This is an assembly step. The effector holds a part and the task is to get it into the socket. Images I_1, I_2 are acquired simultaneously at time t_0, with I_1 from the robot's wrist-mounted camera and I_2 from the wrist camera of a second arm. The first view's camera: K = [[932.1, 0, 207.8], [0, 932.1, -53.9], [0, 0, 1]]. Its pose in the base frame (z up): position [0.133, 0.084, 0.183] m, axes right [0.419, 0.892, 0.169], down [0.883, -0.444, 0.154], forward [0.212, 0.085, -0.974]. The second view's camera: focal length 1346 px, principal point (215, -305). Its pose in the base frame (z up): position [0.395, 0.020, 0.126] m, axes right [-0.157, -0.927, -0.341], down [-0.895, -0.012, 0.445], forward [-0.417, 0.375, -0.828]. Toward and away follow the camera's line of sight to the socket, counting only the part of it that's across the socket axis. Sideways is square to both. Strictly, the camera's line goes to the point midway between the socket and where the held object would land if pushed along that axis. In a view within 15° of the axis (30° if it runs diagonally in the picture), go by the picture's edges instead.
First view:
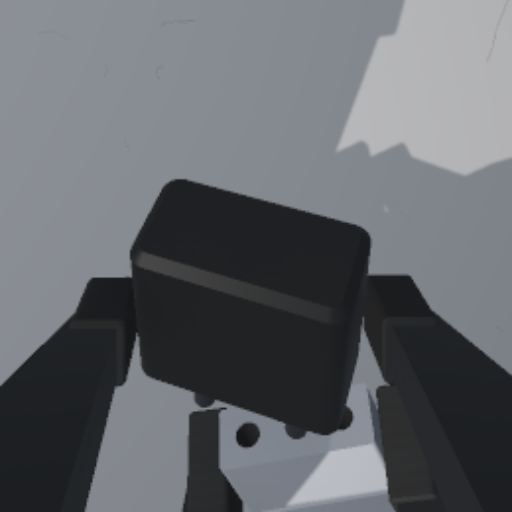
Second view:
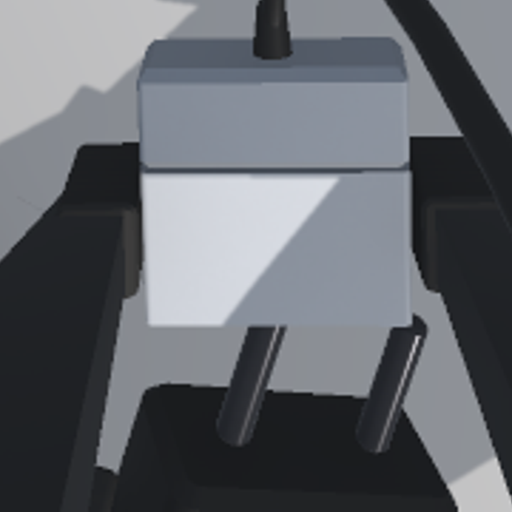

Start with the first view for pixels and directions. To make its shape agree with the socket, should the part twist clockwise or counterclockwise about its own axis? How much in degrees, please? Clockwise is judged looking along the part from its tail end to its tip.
20° counterclockwise

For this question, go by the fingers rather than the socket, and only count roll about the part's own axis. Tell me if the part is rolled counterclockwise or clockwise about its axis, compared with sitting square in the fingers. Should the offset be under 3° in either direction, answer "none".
Clockwise

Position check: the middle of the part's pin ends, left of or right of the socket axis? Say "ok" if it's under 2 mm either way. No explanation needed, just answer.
Left

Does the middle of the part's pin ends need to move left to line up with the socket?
No

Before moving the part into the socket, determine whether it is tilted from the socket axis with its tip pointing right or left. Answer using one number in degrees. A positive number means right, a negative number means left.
-17

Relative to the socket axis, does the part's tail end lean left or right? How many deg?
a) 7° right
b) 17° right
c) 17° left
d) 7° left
b

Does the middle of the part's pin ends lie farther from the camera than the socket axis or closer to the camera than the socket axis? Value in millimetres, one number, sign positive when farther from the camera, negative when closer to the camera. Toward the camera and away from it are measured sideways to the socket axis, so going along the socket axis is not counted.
5.5

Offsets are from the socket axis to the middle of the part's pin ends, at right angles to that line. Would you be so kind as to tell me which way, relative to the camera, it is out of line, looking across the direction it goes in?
Away from the camera
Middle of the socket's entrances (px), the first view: (293, 426)
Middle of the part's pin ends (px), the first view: (249, 413)
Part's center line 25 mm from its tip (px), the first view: (250, 337)
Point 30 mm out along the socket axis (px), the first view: (246, 343)
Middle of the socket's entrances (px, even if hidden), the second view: (278, 297)
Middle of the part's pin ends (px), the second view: (344, 314)
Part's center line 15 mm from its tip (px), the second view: (308, 421)
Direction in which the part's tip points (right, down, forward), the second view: [0.29, -0.95, -0.14]
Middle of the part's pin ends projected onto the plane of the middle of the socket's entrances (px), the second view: (344, 287)
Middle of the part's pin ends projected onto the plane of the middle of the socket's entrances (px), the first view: (255, 422)
